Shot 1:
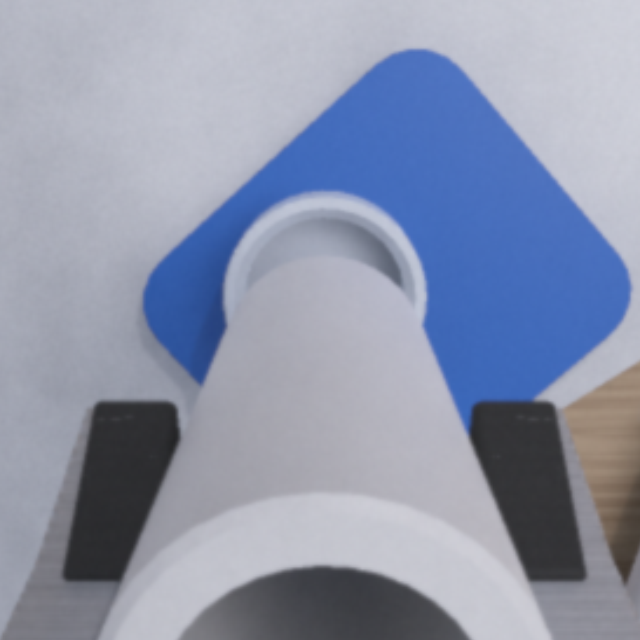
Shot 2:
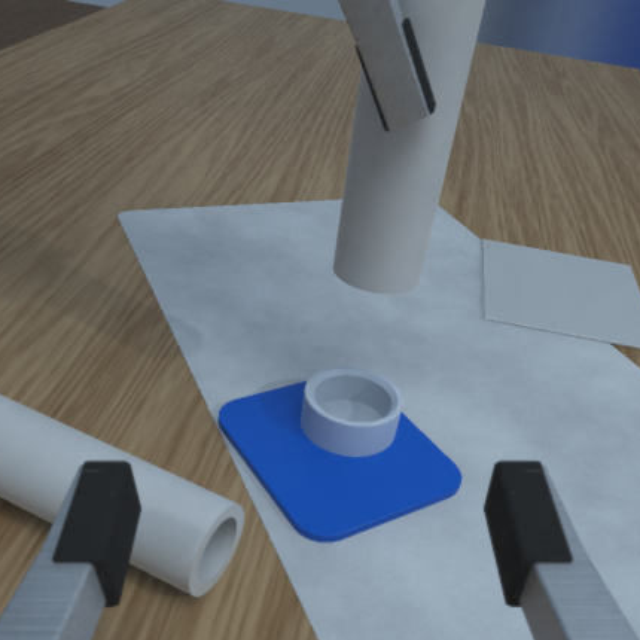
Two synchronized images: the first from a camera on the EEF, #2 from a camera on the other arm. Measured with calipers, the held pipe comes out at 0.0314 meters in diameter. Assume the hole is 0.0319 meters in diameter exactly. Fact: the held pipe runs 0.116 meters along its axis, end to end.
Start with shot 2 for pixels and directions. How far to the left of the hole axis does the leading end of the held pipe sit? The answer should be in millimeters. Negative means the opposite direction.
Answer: 0.0
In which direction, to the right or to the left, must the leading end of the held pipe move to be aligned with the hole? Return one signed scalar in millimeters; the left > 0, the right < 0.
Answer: 0.0
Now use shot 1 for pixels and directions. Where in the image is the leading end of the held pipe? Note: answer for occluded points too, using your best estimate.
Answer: (324, 356)
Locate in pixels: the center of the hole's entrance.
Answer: (324, 299)
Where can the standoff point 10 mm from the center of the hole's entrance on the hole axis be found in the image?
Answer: (324, 308)
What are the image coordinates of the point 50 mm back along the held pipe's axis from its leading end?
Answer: (324, 445)
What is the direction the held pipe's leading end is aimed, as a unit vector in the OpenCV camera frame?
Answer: [0.00, -0.22, 0.97]
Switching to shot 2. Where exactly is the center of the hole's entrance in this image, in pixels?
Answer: (353, 394)
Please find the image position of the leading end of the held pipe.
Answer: (376, 272)
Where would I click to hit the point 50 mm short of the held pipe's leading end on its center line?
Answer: (404, 123)
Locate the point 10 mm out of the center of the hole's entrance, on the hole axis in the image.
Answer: (357, 373)
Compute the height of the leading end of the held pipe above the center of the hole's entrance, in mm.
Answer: 53.9 mm
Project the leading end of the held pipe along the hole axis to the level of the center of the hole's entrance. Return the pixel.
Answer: (353, 394)
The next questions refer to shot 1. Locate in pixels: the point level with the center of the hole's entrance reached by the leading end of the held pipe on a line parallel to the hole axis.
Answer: (324, 299)
